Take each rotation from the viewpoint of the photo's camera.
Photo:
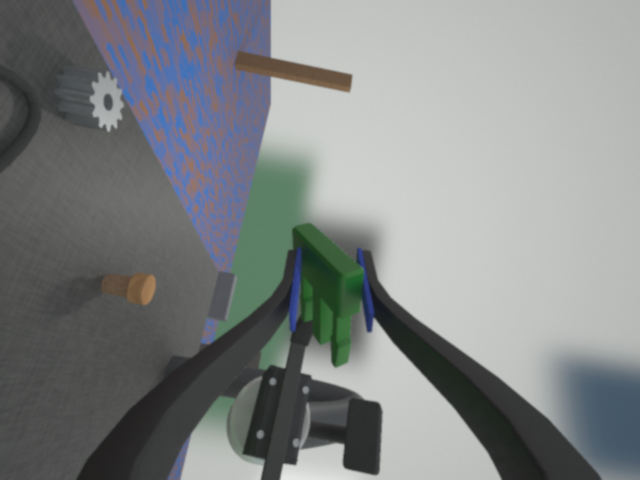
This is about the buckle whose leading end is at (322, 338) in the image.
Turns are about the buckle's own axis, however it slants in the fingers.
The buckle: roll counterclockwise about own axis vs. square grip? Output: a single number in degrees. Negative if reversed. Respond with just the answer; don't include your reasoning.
28
